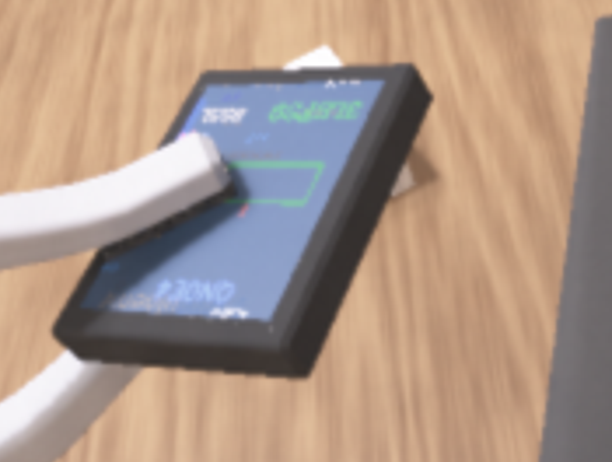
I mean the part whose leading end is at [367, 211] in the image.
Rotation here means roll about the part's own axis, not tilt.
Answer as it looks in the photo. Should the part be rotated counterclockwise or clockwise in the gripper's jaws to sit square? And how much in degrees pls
clockwise, 10 degrees
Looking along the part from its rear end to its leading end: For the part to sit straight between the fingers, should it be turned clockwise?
no
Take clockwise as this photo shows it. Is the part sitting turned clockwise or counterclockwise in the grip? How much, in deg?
counterclockwise, 10 degrees
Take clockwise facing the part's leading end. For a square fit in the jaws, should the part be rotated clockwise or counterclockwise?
clockwise
